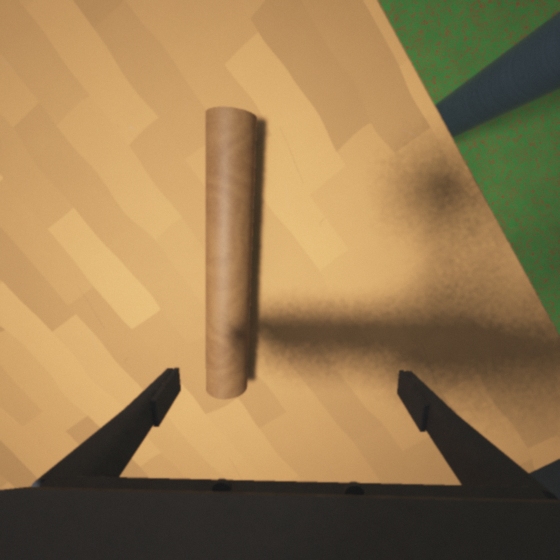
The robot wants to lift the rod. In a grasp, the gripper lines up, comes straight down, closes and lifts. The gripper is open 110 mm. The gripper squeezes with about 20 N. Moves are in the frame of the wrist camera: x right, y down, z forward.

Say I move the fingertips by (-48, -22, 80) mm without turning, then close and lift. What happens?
It's held firmly, and lifts cleanly.
